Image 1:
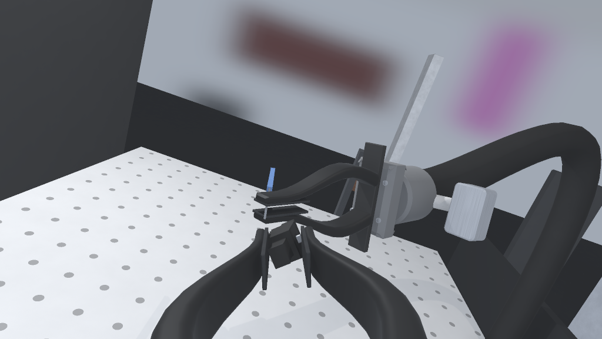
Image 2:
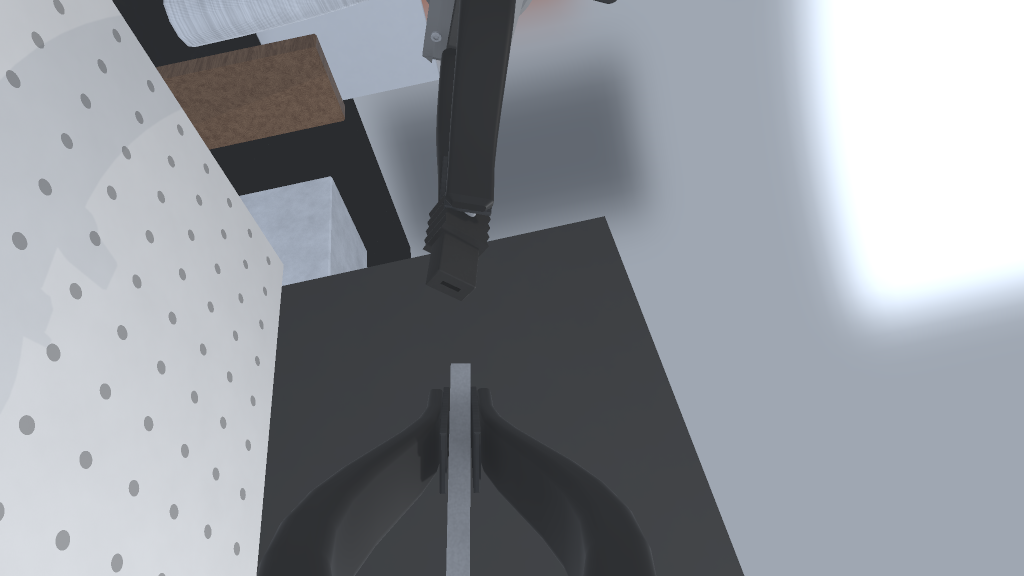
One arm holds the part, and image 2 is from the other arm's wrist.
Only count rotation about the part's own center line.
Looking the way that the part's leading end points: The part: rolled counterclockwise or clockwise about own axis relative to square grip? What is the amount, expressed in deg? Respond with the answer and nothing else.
21 degrees counterclockwise
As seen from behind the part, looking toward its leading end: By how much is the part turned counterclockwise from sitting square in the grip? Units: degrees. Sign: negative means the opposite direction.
21
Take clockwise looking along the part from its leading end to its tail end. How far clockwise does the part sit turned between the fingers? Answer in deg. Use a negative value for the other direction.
21
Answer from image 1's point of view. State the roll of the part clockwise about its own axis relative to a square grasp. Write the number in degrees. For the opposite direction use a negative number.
-21
